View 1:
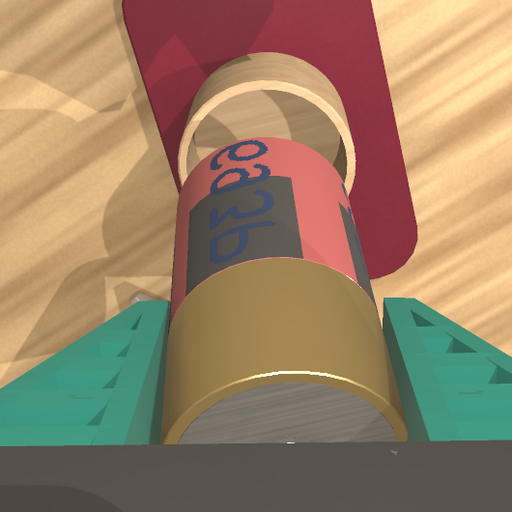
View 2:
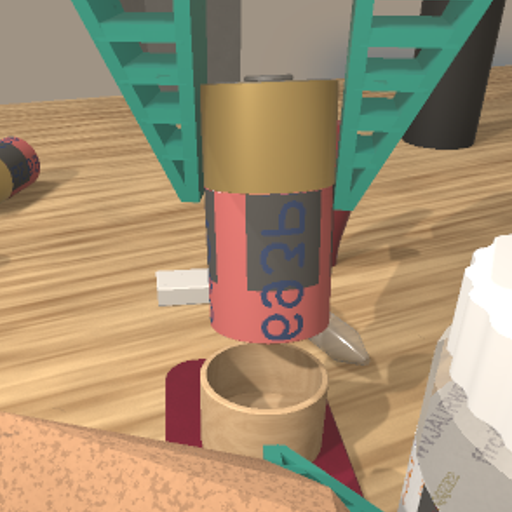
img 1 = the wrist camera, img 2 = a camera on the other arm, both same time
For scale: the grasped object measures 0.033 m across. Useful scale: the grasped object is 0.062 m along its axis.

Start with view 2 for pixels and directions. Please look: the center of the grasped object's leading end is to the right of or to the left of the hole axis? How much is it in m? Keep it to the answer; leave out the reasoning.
0.0008 m right
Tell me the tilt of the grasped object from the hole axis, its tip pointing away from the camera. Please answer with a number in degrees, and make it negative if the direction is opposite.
-9
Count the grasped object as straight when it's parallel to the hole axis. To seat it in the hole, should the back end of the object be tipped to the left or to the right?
right
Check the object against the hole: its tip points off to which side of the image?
Right
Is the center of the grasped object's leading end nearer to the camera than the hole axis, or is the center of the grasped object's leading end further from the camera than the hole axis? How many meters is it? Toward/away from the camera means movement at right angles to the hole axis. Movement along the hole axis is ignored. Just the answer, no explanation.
0.0031 m further
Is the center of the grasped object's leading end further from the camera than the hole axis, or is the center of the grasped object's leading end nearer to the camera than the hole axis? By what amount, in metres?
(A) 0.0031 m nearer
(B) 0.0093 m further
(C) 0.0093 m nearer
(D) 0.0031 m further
D
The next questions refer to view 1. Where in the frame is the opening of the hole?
(266, 166)
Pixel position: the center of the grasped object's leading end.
(263, 211)
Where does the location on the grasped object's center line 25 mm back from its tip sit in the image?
(270, 293)
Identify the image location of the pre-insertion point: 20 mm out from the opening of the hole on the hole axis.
(266, 206)
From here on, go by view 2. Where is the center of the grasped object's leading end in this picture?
(269, 321)
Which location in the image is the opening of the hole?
(264, 373)
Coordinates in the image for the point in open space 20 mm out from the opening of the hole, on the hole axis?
(267, 312)
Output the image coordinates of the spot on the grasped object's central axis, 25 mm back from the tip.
(269, 232)
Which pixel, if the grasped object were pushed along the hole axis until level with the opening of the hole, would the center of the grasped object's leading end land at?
(267, 367)
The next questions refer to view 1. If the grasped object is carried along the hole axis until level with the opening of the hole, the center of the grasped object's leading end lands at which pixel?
(264, 180)
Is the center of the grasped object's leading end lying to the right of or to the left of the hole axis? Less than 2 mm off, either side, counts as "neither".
neither
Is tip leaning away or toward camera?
toward
